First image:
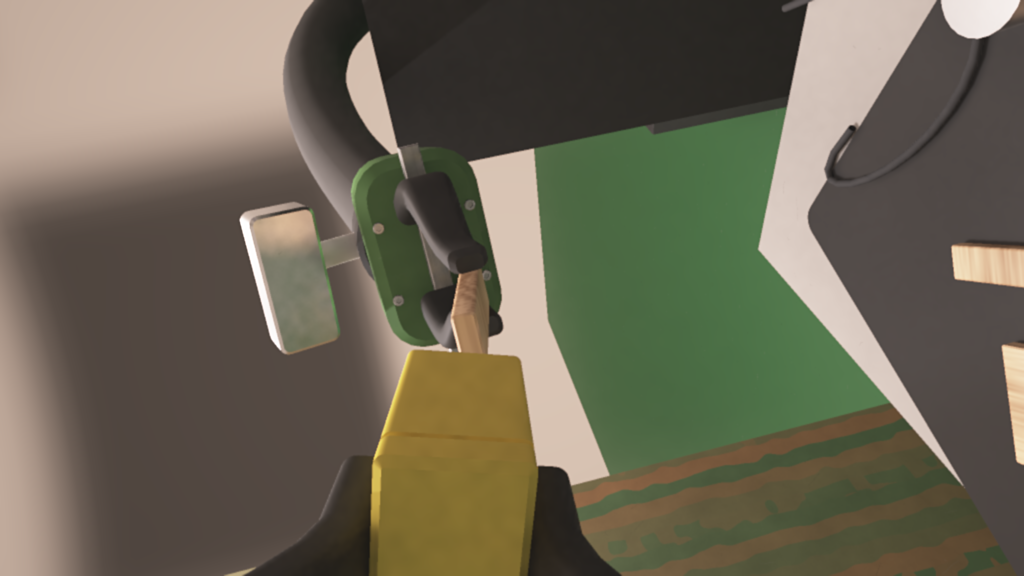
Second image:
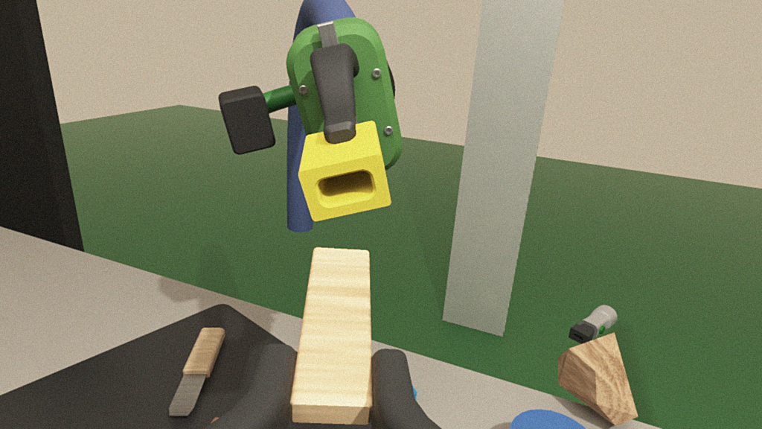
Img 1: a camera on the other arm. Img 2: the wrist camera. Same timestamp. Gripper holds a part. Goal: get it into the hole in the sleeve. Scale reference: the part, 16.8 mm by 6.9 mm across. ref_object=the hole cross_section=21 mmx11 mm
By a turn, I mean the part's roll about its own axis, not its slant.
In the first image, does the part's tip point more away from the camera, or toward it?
toward
